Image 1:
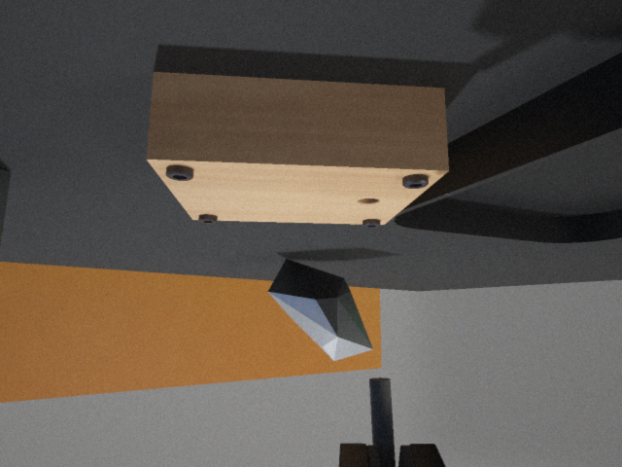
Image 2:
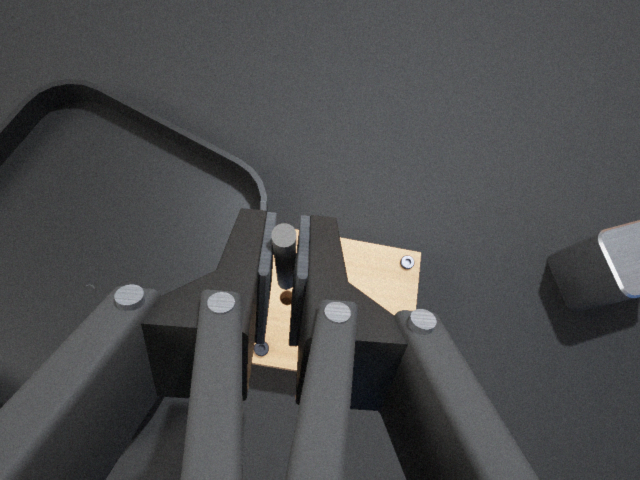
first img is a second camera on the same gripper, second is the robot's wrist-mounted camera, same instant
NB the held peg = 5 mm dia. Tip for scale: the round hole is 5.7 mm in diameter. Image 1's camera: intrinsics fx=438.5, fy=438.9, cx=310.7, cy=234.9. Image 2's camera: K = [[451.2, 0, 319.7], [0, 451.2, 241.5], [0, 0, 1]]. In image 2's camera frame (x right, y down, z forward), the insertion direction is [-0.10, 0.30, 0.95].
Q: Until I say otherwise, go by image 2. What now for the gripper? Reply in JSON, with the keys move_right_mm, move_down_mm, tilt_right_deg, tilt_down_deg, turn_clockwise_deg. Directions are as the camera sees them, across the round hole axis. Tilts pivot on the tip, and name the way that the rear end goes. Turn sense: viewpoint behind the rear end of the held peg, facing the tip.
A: {"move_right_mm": 1.6, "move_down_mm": -3.3, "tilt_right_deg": 2, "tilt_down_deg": 0, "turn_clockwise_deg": 0}

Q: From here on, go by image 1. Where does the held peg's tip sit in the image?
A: (379, 379)

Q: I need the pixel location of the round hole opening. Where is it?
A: (368, 201)

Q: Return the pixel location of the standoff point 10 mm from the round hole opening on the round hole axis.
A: (369, 238)

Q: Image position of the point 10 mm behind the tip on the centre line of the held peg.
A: (382, 423)

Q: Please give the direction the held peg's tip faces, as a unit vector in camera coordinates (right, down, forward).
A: [-0.03, -0.98, 0.19]

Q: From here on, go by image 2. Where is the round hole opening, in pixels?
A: (287, 297)

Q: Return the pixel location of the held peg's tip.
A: (286, 281)

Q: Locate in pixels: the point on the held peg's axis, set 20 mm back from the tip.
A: (285, 263)

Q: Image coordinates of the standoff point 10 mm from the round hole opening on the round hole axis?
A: (288, 292)

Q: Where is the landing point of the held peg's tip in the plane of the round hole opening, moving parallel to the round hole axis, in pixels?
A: (282, 306)

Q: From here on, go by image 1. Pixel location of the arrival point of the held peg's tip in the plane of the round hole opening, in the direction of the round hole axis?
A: (375, 198)
